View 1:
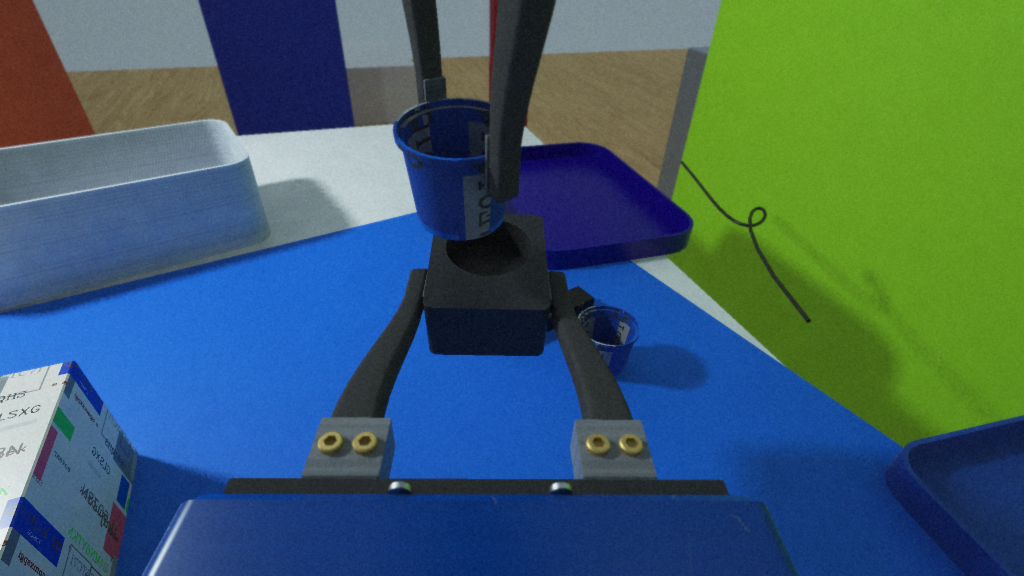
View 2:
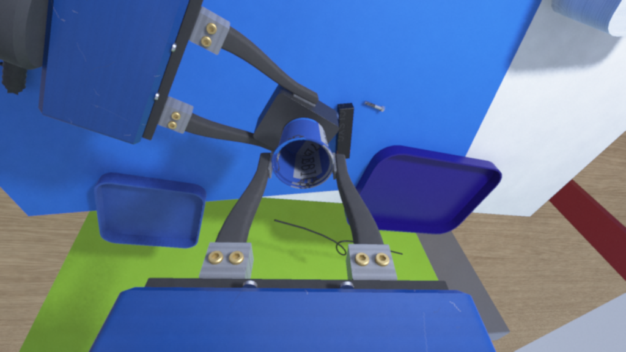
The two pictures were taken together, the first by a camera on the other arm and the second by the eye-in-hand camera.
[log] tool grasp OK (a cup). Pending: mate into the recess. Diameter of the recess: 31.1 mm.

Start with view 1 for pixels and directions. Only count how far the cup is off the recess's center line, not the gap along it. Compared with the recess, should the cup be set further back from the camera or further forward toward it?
Further back

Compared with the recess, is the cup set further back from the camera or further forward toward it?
Further forward

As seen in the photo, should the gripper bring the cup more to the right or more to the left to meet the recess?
It should bring it more to the right.
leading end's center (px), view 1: (461, 212)
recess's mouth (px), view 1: (488, 245)
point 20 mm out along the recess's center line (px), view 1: (489, 200)
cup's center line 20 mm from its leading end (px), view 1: (458, 158)
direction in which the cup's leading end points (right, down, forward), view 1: [-0.03, 0.70, 0.72]
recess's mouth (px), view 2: (302, 136)
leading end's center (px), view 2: (303, 137)
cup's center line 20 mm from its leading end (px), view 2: (303, 154)
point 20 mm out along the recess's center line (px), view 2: (302, 151)
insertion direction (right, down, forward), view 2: [-0.01, -0.62, 0.78]
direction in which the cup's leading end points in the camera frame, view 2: [-0.01, -0.62, 0.79]
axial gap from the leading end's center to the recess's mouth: 18 mm
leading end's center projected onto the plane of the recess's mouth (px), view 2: (304, 124)
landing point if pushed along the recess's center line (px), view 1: (463, 253)
